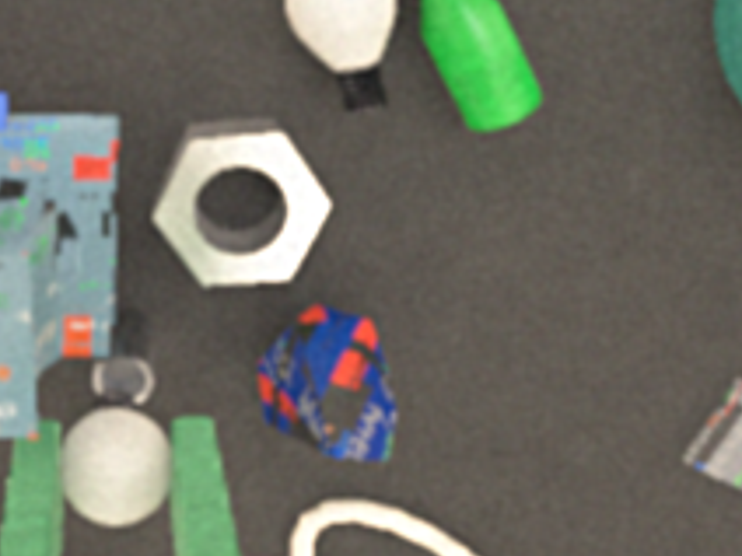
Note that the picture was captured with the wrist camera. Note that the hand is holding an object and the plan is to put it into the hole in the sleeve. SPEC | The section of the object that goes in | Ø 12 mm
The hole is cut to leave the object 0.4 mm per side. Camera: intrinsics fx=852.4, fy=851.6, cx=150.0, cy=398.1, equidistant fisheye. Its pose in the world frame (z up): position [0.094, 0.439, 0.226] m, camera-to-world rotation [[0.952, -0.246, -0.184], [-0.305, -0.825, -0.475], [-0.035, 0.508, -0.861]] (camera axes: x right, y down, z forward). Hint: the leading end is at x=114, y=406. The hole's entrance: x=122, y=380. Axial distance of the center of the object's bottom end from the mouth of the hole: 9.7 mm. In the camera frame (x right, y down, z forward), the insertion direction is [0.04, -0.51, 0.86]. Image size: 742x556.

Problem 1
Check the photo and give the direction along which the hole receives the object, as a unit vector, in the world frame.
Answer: [0.00, 0.00, -1.00]
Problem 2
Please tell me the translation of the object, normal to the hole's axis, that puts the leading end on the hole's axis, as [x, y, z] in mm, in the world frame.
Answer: [2.2, 1.5, 0.0]
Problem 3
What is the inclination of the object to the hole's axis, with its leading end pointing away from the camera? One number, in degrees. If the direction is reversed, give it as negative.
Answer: 1.4
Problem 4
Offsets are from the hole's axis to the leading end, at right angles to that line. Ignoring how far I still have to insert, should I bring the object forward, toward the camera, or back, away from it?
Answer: I should bring it forward.
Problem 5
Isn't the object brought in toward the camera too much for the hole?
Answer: No
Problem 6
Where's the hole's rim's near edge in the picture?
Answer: x=125, y=359
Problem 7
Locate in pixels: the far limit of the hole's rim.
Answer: x=120, y=401
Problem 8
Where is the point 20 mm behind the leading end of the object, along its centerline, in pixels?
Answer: x=115, y=449
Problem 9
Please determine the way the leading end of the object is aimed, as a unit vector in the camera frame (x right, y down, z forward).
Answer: [-0.05, -0.50, 0.87]
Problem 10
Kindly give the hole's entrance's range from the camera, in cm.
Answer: 22.5 cm
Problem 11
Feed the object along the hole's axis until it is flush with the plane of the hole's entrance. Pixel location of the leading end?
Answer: x=117, y=387
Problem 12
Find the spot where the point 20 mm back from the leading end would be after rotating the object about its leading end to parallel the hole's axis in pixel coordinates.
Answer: x=108, y=450
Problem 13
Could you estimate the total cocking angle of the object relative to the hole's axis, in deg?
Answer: 4.9
